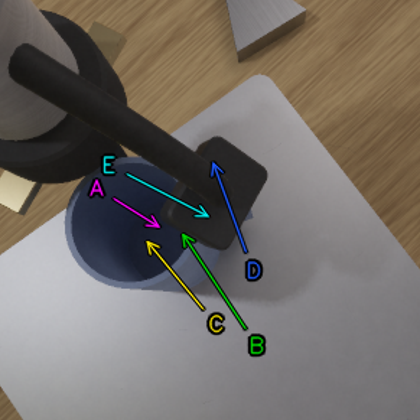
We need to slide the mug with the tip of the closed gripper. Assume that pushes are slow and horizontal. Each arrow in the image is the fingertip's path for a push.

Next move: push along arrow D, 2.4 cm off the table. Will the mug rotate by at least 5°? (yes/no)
yes
